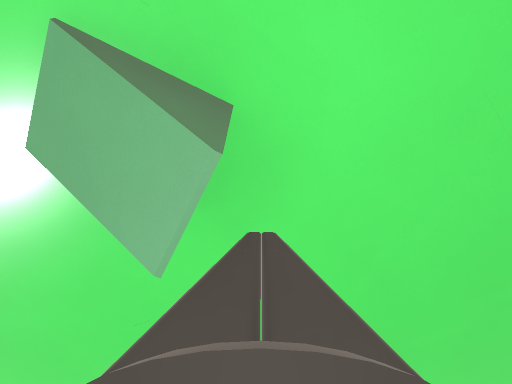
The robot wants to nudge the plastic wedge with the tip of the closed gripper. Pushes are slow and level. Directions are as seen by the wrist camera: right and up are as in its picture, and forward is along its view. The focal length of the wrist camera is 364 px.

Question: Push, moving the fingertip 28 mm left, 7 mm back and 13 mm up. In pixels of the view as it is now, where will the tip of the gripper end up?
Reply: [156, 190]

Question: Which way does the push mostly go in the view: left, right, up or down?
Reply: left

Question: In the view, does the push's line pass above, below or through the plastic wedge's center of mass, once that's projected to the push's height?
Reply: Through it

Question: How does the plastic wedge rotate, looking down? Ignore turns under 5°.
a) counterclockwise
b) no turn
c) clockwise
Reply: b

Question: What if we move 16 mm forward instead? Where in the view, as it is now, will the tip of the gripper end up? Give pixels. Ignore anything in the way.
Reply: [261, 230]

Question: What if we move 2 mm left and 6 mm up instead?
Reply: [254, 216]

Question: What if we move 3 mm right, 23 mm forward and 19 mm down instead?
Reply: [270, 283]

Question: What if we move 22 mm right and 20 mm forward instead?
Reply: [323, 229]
